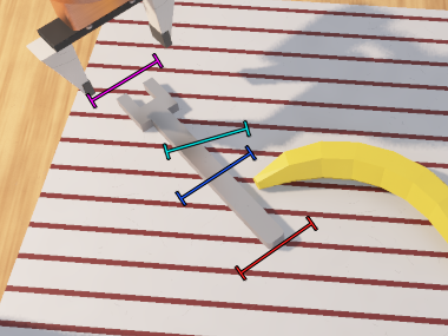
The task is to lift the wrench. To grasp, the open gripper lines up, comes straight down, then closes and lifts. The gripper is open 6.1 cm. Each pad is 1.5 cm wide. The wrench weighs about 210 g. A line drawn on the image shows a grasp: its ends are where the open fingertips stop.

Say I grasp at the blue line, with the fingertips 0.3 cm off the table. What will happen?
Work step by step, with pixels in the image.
Open fingertips: [180, 198] and [250, 153]
Way in: clear.
The fingers overlap it by 0.5 cm from their tips.
Width at the pads: 1.4 cm
Once gripped, the pads press on it head-on.
Weight: about 210 g
Center of mass: [195, 155], 2.4 cm horizontally from the middle of where it's gripped
The pads can hold that.
Answer: It's held firmly, and lifts cleanly.
